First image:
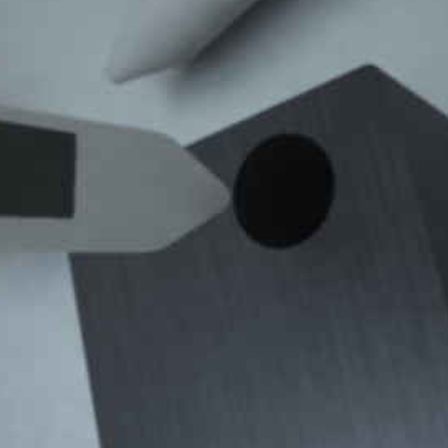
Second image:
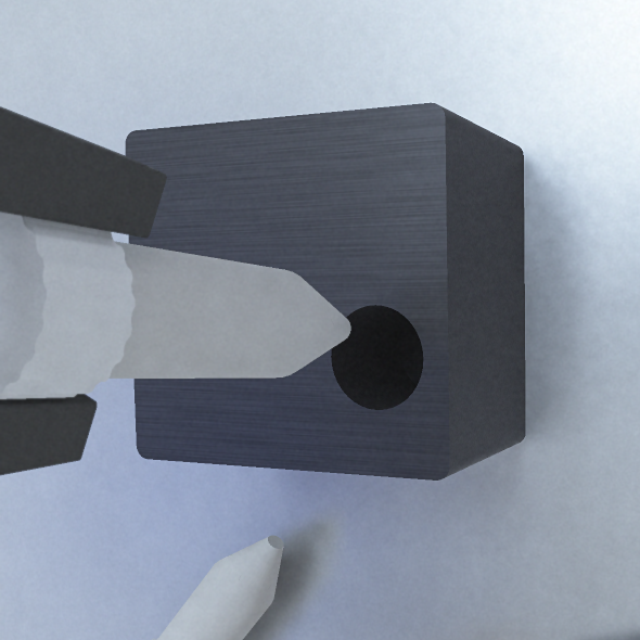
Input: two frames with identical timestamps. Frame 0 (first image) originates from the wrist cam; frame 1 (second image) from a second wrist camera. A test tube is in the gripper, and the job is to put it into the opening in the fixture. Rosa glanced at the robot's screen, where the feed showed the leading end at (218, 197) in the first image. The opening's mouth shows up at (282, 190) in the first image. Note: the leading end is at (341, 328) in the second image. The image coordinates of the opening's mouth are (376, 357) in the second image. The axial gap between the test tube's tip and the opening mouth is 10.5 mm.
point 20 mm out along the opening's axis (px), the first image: (212, 167)
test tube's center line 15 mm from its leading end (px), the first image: (153, 191)
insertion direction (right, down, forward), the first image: [0.36, 0.15, 0.92]
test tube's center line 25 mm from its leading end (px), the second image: (236, 320)
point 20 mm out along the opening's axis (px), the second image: (315, 365)
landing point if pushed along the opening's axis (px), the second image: (371, 326)
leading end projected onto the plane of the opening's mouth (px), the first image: (255, 207)
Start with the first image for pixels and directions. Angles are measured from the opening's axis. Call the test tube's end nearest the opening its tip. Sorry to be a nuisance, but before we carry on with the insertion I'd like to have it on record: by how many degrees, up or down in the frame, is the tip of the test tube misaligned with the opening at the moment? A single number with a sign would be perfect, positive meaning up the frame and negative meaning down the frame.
+7.3°
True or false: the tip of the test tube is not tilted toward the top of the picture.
False
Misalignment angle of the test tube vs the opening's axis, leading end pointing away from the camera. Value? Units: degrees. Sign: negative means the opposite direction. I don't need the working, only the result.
-0.8
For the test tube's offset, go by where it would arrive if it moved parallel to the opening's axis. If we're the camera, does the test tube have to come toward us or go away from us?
toward us
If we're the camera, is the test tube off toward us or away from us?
away from us
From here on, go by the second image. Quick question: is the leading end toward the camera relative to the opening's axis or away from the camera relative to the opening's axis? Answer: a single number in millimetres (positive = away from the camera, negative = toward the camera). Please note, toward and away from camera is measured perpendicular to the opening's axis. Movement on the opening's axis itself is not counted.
0.4
